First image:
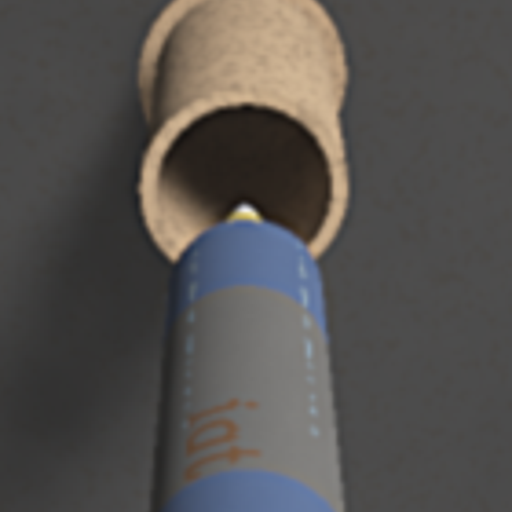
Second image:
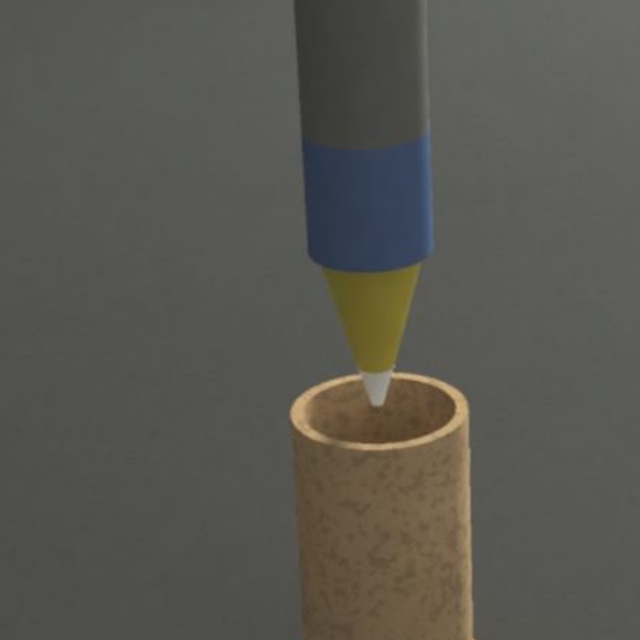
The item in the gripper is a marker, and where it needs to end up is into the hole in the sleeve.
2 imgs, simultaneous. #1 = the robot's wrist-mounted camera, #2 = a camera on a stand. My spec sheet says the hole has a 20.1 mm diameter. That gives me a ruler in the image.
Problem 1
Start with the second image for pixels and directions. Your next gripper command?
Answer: Shift the marker 1.9 mm to the far side. Then push it straight in.
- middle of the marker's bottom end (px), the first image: (243, 213)
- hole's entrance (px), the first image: (244, 191)
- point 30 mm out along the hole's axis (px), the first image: (246, 304)
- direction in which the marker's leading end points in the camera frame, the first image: [0.05, -0.58, 0.81]
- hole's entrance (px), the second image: (379, 409)
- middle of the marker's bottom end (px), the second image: (377, 403)
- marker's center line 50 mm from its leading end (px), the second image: (360, 25)
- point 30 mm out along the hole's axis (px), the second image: (371, 192)
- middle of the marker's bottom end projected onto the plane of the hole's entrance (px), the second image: (377, 416)
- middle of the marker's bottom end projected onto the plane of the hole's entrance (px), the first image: (243, 207)
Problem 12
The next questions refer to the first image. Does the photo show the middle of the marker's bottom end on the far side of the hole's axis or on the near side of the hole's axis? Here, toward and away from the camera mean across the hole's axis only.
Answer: far side
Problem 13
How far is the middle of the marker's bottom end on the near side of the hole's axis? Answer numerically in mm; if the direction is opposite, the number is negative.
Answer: -1.9
